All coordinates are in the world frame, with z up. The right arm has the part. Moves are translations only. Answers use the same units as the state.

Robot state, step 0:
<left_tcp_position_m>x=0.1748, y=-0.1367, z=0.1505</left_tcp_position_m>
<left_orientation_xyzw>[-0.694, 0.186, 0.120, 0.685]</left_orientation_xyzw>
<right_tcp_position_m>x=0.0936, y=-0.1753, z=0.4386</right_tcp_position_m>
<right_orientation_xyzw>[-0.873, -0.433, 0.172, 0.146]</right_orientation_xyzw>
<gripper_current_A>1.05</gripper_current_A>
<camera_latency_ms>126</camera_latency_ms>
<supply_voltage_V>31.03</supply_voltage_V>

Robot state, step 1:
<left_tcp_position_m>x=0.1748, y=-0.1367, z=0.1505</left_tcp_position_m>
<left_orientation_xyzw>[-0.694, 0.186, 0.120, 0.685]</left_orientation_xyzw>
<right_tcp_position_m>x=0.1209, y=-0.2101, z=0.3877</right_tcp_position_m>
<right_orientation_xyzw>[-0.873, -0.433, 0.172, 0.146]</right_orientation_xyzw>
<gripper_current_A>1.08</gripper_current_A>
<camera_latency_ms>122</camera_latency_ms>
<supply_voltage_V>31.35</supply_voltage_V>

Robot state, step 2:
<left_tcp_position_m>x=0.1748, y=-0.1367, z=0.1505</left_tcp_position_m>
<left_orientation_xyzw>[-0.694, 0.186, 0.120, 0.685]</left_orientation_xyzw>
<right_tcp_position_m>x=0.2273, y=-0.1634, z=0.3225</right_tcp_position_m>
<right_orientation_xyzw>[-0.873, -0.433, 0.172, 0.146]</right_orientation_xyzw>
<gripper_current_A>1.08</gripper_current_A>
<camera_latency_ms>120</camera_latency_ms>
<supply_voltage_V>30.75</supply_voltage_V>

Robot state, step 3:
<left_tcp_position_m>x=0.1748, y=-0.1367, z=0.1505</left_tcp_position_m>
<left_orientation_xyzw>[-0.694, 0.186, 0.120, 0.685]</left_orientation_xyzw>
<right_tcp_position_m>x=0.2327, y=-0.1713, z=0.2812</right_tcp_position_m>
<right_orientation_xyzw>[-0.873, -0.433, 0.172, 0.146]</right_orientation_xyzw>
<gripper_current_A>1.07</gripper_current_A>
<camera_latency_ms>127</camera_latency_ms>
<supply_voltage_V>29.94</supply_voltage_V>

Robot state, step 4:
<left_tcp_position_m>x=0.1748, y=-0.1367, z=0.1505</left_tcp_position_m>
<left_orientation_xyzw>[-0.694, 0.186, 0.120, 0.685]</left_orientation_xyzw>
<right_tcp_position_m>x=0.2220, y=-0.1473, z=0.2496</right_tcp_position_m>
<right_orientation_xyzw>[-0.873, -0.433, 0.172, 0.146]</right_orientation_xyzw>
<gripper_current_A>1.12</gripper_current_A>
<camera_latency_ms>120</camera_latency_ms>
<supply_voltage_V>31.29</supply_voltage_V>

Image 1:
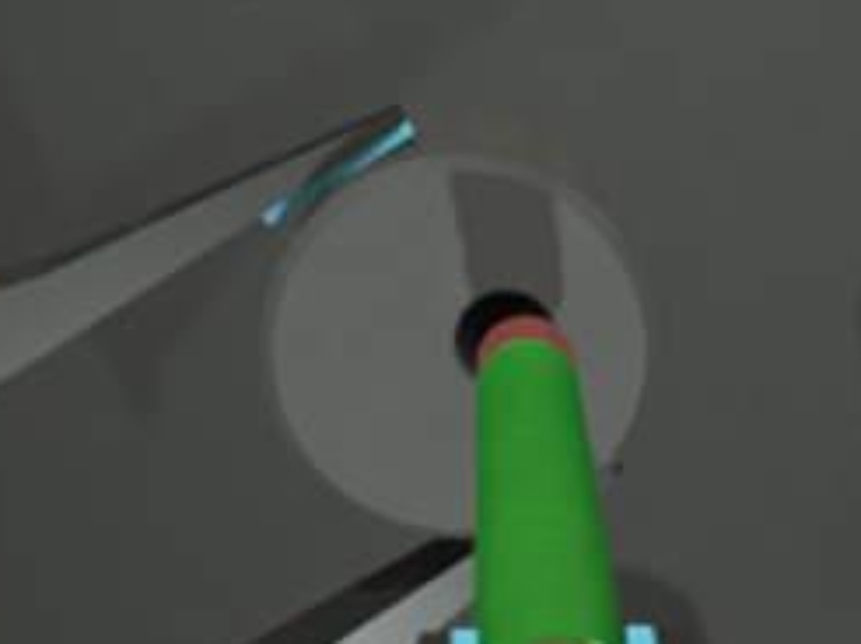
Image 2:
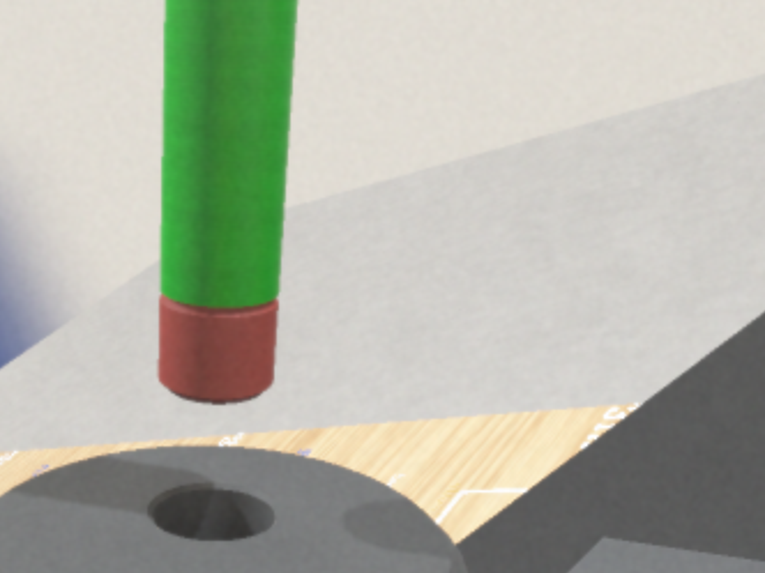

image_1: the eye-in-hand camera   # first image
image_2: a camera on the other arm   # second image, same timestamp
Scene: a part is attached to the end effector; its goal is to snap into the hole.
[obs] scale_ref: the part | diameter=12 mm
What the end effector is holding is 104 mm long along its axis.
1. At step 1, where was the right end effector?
x=0.1209, y=-0.2101, z=0.3877

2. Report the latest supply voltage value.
31.29 V
